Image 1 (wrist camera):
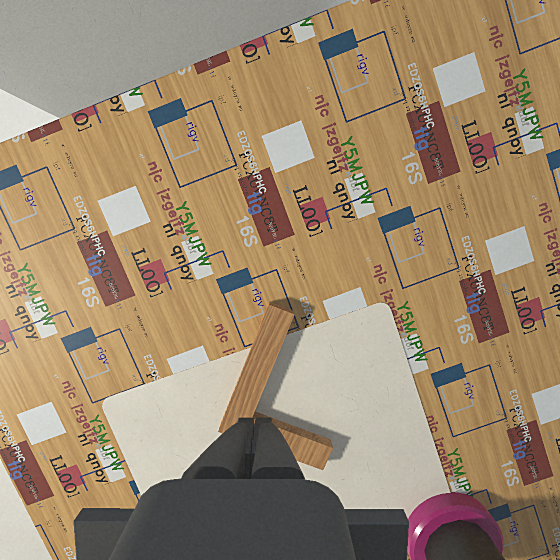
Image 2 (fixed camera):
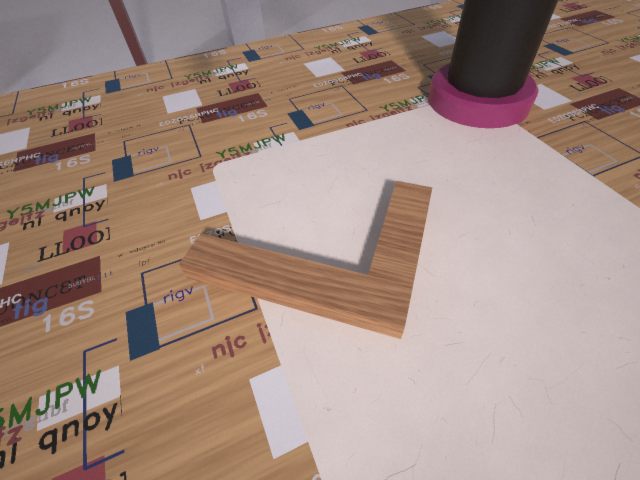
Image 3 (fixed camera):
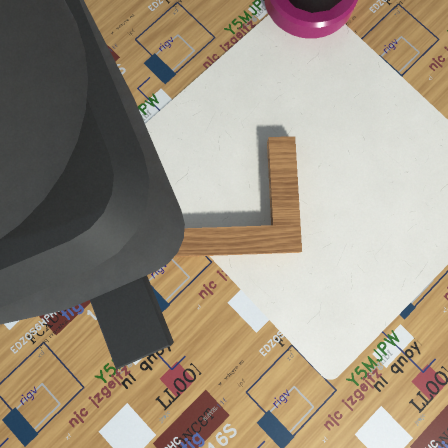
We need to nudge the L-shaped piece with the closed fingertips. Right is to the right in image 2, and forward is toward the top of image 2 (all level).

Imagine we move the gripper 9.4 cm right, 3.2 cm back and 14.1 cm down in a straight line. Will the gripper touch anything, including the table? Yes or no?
No
